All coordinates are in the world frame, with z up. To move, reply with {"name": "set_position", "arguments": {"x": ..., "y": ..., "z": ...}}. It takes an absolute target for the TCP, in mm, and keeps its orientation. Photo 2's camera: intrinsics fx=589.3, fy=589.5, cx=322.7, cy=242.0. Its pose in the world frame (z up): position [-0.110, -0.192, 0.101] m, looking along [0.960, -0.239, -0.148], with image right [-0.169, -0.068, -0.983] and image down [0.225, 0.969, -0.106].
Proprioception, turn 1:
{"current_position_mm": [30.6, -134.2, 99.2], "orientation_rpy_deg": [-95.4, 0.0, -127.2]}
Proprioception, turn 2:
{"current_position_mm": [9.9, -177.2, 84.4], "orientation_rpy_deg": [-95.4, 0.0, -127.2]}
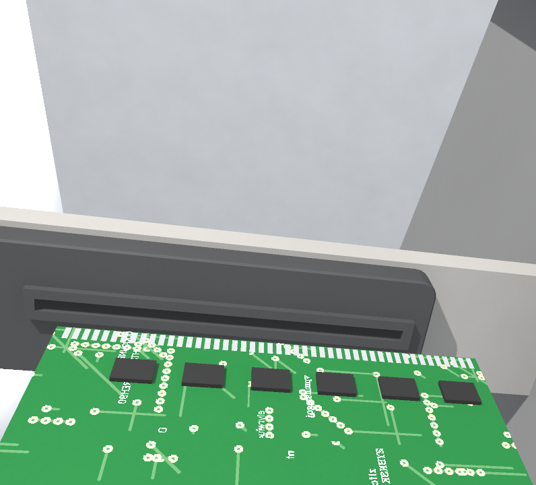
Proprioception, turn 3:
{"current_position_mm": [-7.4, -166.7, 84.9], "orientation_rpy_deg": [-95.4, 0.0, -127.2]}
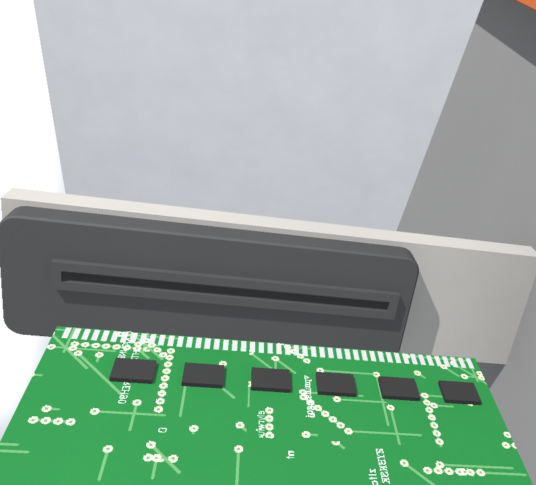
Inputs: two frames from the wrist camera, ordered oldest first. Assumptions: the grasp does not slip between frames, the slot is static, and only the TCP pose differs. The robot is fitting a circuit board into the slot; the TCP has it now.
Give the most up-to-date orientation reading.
[-95.4, 0.0, -127.2]

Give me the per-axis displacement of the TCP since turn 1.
[-38.0, -32.5, -14.3]

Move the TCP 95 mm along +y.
{"name": "set_position", "arguments": {"x": -7.4, "y": -71.7, "z": 84.9}}
